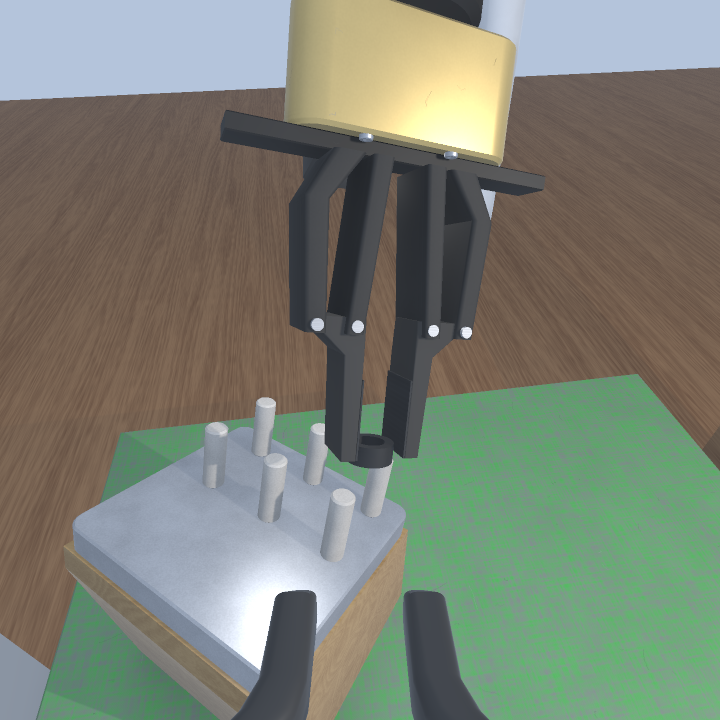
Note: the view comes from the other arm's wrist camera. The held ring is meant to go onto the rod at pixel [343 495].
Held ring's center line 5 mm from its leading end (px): (369, 448)
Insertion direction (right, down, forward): [-0.17, 0.90, 0.40]
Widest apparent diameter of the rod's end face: 21 px
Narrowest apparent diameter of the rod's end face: 14 px
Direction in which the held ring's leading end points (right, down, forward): [-0.08, 0.99, 0.15]
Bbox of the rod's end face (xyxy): [332, 488, 353, 502]
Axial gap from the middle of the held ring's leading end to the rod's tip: 31 mm
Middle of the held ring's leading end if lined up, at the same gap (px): (354, 439)
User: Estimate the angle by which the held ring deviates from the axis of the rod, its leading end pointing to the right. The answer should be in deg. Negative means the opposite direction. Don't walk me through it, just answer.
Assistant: 7
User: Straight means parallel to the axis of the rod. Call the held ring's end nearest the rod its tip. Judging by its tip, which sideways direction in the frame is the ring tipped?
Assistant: Right
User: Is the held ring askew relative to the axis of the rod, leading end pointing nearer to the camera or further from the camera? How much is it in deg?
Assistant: Nearer, 15°
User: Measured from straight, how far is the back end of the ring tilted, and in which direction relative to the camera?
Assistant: 15°, away from the camera
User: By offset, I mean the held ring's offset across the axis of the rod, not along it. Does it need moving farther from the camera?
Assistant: Yes.
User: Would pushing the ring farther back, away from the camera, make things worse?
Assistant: No
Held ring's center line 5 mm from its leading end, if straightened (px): (370, 450)
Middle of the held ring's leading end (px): (368, 459)
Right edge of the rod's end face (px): (353, 497)
